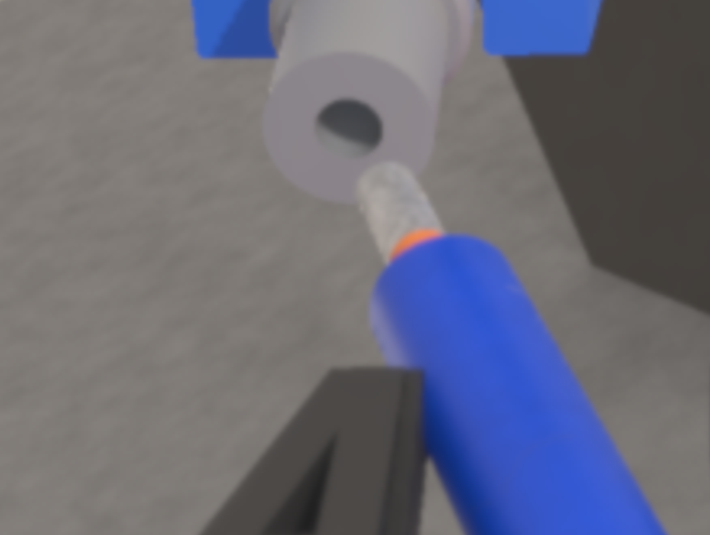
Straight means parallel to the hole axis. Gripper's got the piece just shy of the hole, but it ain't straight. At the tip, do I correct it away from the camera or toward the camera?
Toward
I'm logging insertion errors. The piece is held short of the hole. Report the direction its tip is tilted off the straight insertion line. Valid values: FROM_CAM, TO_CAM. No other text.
FROM_CAM
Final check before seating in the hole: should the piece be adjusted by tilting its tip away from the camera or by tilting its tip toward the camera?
It should be adjusted by tilting its tip 5° toward the camera.
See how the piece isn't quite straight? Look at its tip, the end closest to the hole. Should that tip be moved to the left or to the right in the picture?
Right
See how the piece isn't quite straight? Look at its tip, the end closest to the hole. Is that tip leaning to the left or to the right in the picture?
Left
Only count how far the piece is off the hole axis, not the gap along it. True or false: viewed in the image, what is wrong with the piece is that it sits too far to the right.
True
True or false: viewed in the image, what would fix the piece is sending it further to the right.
False
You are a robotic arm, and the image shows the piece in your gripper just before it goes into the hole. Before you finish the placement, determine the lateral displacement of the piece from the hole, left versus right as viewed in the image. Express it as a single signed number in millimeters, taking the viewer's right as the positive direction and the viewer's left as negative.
+2.7 mm
